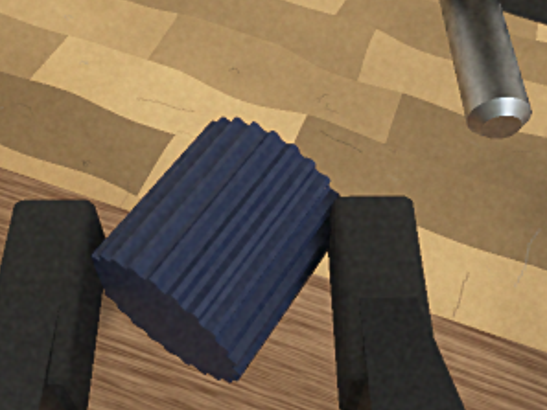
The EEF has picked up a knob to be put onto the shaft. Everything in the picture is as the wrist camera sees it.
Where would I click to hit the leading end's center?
(272, 179)
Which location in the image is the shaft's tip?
(501, 127)
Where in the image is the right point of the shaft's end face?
(521, 124)
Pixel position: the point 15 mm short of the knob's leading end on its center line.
(204, 266)
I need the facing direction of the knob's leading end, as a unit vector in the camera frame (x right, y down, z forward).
[0.56, -0.66, 0.50]
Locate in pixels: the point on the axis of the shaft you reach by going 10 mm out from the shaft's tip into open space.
(517, 190)
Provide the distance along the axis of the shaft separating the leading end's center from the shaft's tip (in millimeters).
6.6
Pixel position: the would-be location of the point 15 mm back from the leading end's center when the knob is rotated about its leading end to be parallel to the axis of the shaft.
(275, 284)
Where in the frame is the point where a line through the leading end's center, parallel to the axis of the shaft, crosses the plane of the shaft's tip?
(271, 139)
